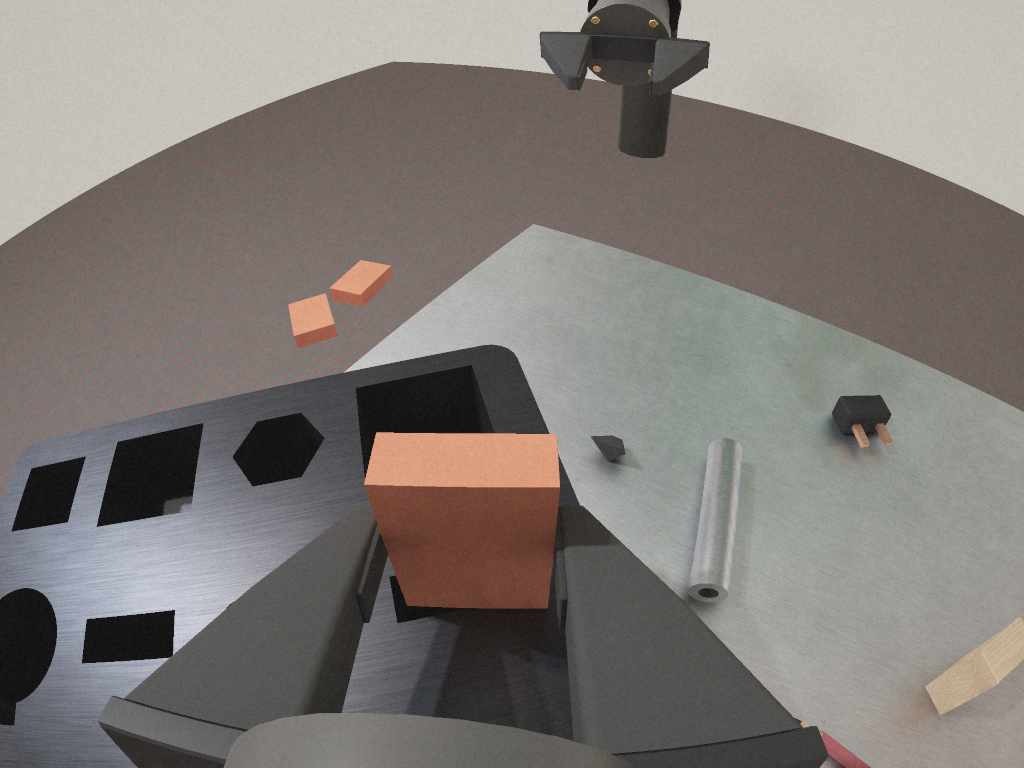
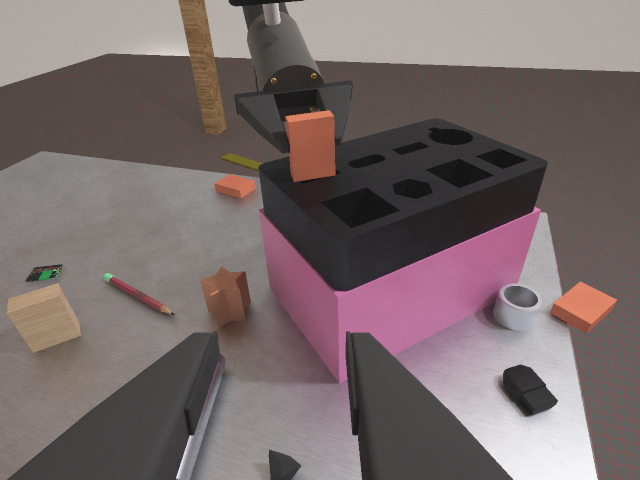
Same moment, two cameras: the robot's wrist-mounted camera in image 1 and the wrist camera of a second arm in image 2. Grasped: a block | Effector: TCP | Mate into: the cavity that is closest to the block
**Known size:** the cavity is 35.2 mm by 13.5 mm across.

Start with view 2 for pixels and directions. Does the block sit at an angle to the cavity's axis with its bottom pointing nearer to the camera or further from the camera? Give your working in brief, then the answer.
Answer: Bottom at [313, 175]
30 mm back along its center line: [311, 140]
If it were straight, that would be at [311, 140]
The difference has a component of 0.5 px nearer to the camera
At about 0.49 px/mm, that's 0.5 / 0.49 = 1.0 mm
Its top leans asin(1.0 / 30) = 2° that way, so its bottom points further from the camera
Final answer: Further
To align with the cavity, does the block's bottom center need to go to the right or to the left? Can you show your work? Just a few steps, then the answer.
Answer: Bottom at [313, 175], cavity at [318, 175]
Gap along the axis ≈ 0.6 mm
Pushed straight in, it lands at [313, 175]
Its miss has a component of 5.2 px to the left
Scale that way ≈ 1.22 px/mm
Offset = 5.2 / 1.22 = 4.3 mm
Final answer: Right
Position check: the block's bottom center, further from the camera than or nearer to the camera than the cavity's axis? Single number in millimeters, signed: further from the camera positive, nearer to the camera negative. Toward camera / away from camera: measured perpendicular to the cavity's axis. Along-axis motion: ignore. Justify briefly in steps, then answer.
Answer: View 2: bottom at [313, 175], cavity at [318, 175]
View 1: bottom at [477, 585], cavity at [461, 585]
Let g be the gap along the axis, d the offset away from view 2's camera, and s the offset to the right in view 2
s ≈ -4.2 mm
In view 2 it looks 0.2 mm out along the axis: 0.9 g + 0.44 d = 0.2
In view 1 it looks -1.0 mm out along the axis: 0.44 g - 0.8 d + 0.41 s = -1.0
Solving: g = 0.5 mm, d = -0.6 mm
Final answer: -0.6
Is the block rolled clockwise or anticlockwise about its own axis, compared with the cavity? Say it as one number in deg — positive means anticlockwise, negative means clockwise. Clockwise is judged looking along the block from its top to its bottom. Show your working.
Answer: Across its bottom, its midline runs from [292, 178] to [333, 171]
Matched to the cavity, that would run from [294, 180] to [331, 169]
So it's rolled about 16° clockwise
Final answer: -16
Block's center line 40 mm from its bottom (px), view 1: [466, 490]
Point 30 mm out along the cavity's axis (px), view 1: [447, 522]
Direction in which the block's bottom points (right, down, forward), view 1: [0.00, 0.74, 0.68]
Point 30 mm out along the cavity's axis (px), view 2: [316, 140]
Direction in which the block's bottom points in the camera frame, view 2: [0.04, 0.79, 0.61]
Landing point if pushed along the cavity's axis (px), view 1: [478, 586]
